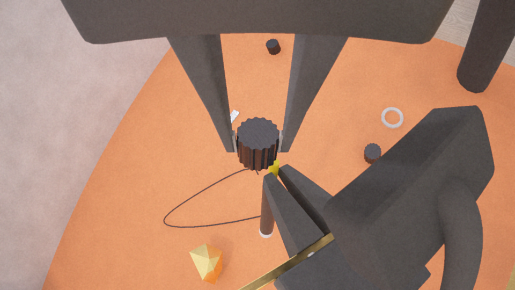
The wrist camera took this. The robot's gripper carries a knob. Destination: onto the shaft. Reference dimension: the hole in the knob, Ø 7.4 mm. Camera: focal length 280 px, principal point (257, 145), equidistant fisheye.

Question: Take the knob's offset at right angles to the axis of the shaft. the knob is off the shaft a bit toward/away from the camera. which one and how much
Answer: toward, 2.0 mm
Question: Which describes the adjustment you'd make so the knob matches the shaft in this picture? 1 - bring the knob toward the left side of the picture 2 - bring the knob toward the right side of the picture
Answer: 2
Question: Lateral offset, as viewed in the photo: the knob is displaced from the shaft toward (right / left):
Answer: Left
